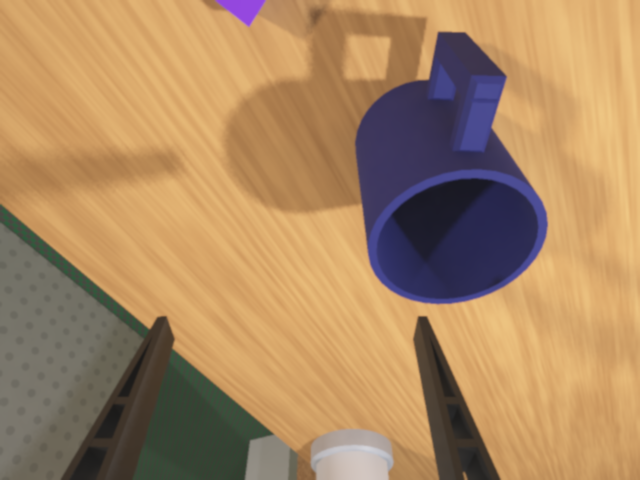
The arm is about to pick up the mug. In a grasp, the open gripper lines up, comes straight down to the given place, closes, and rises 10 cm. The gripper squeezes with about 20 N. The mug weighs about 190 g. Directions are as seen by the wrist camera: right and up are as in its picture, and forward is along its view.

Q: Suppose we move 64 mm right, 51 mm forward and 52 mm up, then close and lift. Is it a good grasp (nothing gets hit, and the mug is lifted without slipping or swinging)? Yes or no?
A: Yes

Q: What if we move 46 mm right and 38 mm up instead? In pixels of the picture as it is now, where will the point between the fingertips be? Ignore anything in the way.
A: [432, 212]

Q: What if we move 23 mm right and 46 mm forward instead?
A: [352, 306]
